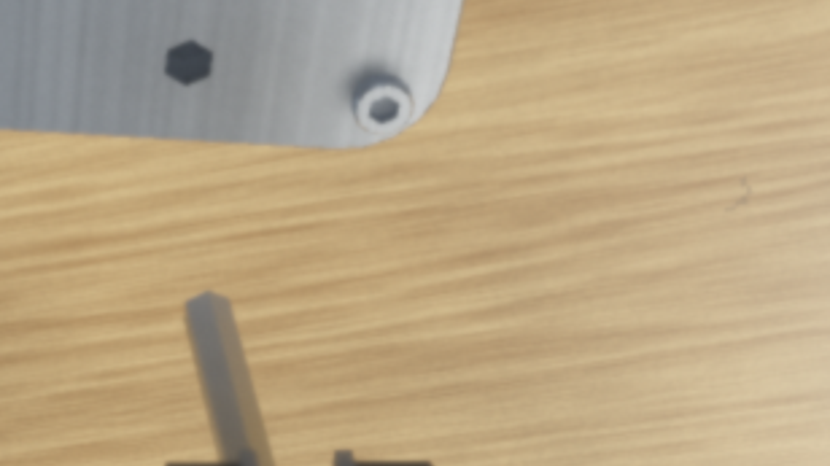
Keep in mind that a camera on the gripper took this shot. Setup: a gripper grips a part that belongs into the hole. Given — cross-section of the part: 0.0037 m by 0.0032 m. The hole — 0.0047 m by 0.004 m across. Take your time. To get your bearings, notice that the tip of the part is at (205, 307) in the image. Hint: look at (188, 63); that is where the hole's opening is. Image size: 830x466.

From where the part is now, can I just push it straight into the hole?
No. Swing the part's rear end 7° left and 6° closer to the camera, pivoting on its leading end. Roll it 3° clockwise, as seen from its rear end. Move the part 1.7 mm closer to the camera. Then push it straight in.
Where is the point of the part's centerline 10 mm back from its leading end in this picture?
(230, 402)
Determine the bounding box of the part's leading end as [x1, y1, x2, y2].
[183, 288, 228, 325]
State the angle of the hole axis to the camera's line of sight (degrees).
29°
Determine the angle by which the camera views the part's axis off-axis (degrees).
43°
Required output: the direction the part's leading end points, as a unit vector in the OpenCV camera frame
[-0.11, -0.69, 0.72]
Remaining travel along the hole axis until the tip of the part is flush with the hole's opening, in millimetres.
33.5 mm
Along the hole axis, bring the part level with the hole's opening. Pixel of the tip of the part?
(186, 80)
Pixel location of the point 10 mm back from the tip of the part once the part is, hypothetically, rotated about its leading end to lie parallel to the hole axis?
(213, 392)
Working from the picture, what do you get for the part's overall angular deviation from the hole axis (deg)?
9°
